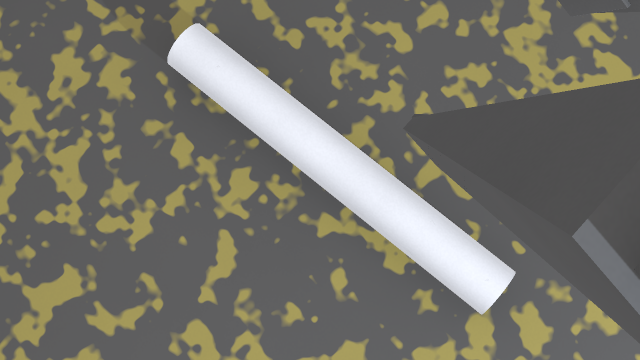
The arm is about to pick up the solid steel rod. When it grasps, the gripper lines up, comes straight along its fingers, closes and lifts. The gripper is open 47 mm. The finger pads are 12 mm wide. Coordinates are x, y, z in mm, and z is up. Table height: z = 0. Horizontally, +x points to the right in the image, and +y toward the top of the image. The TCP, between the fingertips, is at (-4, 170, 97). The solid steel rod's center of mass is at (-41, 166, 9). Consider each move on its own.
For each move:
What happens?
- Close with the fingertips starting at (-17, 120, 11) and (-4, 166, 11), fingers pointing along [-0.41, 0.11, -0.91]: It swings in the fingers, since they grip too far from its center of mass.
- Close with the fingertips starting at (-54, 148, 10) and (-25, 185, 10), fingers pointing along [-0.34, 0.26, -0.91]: It's held firmly, and lifts cleanly.
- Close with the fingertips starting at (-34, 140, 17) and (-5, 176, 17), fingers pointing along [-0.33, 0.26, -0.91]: It slips out of the fingers as they lift.
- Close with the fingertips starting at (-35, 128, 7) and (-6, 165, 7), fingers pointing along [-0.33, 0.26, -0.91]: It's held firmly, and lifts cleanly.
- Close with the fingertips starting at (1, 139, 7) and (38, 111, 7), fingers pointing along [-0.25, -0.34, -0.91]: A finger hits the solid steel rod on the way in.
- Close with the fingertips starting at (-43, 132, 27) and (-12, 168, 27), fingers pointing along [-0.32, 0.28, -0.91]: The fingers miss it, and close on air.
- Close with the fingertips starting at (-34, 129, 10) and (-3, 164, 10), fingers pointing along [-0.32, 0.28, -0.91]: It's held firmly, and lifts cleanly.
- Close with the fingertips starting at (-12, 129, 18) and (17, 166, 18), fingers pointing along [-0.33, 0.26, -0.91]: It slips out as the fingers close.
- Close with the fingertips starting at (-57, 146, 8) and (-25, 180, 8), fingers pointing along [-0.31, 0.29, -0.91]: It's held firmly, and lifts cleanly.
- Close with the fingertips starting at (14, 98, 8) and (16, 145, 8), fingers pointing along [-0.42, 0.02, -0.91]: It slips out as the fingers close.
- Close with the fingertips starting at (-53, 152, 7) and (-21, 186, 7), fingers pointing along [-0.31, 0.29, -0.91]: It's held firmly, and lifts cleanly.
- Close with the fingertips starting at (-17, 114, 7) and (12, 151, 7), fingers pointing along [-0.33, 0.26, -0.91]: It's held firmly, and lifts cleanly.
